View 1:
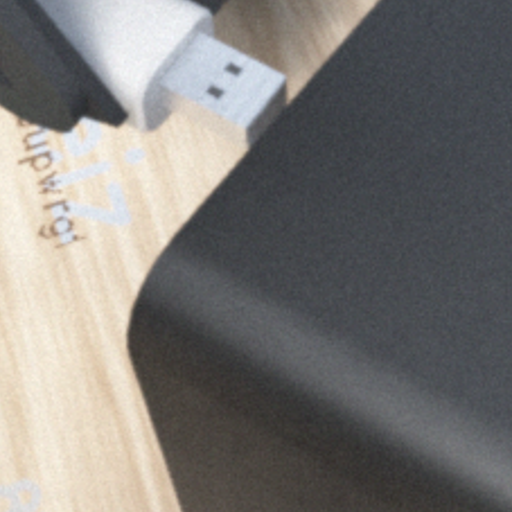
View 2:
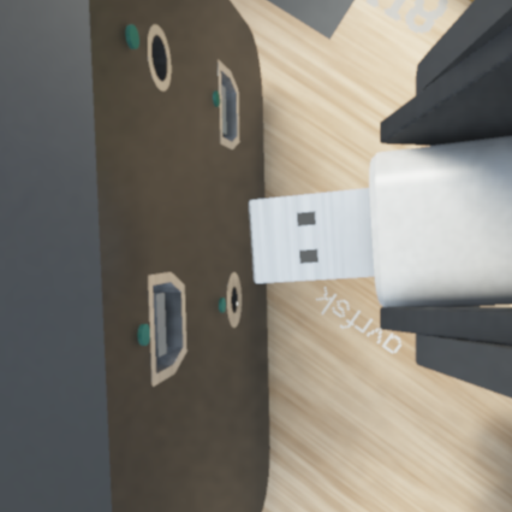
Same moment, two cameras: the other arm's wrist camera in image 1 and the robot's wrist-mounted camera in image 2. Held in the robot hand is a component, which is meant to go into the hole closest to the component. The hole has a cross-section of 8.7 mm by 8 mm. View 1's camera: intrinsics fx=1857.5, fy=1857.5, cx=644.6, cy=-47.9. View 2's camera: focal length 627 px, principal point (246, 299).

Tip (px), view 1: (268, 120)
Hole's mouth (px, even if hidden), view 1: (377, 89)
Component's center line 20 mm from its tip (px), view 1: (121, 43)
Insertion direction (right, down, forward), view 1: [0.87, 0.41, -0.29]
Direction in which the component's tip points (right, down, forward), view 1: [0.89, 0.43, -0.18]
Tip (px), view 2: (262, 242)
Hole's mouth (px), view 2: (168, 324)
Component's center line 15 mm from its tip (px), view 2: (412, 230)
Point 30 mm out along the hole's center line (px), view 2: (477, 327)
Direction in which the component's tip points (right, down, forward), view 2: [-0.94, 0.05, 0.34]
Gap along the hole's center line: 9.3 mm
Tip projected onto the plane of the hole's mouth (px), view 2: (176, 244)
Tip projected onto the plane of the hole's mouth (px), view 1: (336, 156)
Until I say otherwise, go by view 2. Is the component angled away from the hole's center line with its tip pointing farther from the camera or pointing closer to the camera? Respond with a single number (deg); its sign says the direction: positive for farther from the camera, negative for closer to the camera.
6
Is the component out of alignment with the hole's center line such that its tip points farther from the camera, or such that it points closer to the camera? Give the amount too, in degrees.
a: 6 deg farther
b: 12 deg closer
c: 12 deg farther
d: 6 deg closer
a
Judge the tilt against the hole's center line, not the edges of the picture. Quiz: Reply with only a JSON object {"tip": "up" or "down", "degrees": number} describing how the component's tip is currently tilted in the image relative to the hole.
{"tip": "down", "degrees": 3}
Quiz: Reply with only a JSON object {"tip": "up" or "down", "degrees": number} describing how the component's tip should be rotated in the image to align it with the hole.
{"tip": "up", "degrees": 3}
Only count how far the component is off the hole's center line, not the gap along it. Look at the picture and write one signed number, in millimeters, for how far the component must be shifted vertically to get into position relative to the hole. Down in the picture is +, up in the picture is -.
+8.4 mm
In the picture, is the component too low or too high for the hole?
It's too high in the picture.
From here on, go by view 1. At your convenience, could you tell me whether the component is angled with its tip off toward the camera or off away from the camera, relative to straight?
Away
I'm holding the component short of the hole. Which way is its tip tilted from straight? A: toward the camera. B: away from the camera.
B
